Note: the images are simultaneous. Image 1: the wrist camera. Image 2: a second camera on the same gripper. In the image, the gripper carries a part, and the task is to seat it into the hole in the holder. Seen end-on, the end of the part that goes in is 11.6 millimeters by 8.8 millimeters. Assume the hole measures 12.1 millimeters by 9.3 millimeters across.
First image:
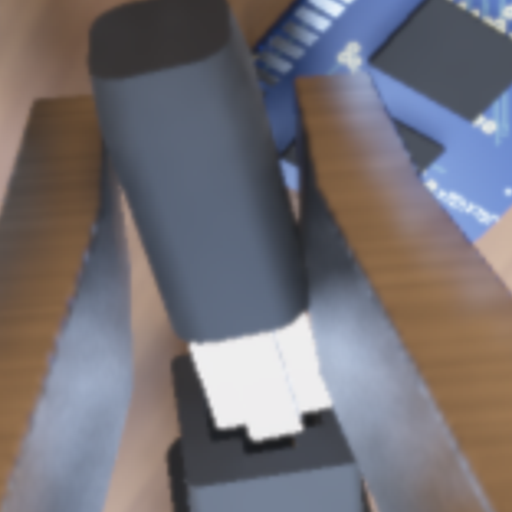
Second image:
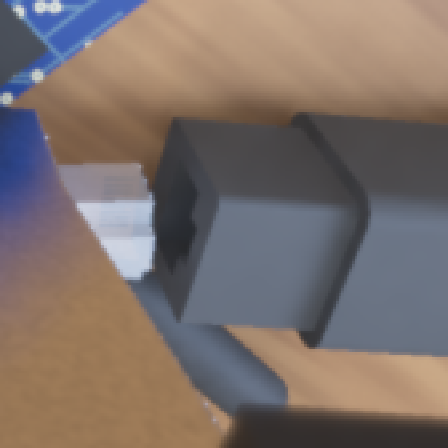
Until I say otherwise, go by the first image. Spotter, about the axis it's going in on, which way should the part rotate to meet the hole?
Counterclockwise

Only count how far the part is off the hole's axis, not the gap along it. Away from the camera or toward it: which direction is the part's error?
Toward the camera.

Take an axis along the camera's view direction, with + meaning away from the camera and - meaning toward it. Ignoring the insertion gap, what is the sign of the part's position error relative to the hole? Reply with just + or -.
-

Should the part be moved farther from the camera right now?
Yes

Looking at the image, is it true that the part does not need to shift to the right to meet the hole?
Yes

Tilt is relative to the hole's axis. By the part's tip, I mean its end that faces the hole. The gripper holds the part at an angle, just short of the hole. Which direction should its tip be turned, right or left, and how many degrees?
Left, 9 degrees
